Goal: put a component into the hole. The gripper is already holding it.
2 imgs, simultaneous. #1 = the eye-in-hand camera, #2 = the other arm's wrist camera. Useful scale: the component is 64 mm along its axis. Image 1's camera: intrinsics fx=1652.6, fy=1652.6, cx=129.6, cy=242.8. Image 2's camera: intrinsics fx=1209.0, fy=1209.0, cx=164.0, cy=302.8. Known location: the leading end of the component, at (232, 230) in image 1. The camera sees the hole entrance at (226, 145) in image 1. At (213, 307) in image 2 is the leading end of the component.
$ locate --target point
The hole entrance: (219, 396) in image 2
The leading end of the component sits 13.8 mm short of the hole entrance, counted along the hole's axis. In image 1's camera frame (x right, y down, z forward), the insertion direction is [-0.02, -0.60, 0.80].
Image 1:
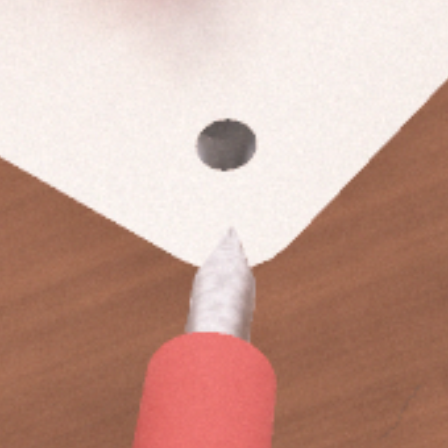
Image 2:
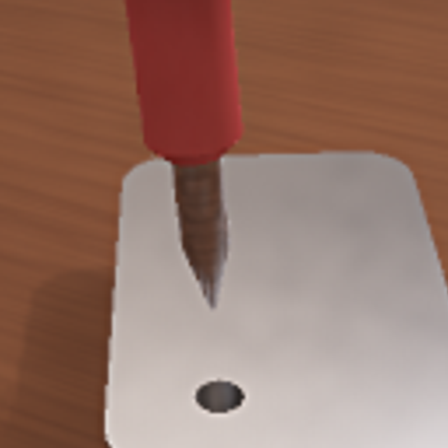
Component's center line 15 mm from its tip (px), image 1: (218, 332)
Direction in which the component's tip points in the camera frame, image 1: [0.13, -0.59, 0.80]
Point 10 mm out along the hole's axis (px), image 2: (218, 333)
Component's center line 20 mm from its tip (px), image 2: (195, 149)
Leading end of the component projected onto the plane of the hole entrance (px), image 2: (214, 396)
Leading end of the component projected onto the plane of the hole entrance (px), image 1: (222, 149)
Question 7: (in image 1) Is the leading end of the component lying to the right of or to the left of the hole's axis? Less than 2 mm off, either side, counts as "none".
none
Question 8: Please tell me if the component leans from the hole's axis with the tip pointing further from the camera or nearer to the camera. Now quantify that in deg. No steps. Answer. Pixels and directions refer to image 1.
1.4 deg further
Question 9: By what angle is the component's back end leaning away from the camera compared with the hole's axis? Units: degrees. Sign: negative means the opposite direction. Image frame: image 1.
-1.4
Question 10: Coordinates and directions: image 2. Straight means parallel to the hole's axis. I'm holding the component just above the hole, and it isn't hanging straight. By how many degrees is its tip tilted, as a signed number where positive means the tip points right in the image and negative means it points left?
4.9°
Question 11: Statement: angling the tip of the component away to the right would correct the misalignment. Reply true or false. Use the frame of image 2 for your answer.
false
